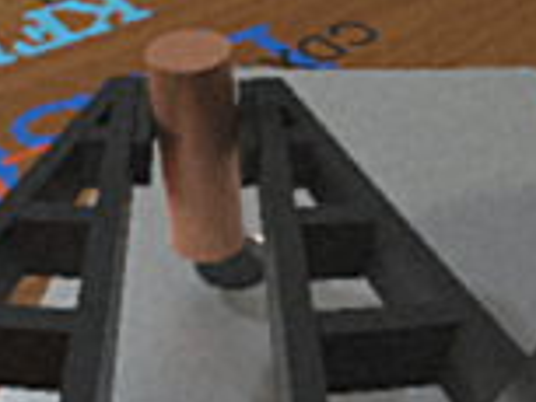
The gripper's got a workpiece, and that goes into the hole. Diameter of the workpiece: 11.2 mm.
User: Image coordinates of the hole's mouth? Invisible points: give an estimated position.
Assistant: [236, 260]
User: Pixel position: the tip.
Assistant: [207, 237]
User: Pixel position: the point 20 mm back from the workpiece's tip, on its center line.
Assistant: [196, 133]
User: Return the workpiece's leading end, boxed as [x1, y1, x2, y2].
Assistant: [171, 213, 244, 262]
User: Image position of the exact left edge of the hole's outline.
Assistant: [196, 263]
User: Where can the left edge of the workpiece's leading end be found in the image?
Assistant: [170, 240]
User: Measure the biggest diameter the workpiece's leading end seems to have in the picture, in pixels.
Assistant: 74
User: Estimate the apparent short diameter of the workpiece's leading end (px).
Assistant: 49
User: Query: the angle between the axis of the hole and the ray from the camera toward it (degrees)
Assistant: 44.8
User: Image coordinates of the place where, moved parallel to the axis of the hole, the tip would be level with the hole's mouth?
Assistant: [211, 272]
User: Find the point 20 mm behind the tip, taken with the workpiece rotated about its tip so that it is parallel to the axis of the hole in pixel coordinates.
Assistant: [198, 133]
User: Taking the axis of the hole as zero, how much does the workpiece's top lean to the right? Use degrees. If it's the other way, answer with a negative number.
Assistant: -0.7
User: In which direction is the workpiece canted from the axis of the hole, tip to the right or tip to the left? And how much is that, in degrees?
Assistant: 0.7° right
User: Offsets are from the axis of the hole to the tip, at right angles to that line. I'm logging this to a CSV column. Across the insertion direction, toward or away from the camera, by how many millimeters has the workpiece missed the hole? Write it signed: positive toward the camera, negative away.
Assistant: 2.4
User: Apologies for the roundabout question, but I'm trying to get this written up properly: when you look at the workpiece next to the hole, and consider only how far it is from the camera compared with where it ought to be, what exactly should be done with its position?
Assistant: Move it farther from the camera
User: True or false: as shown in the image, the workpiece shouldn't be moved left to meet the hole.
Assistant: True
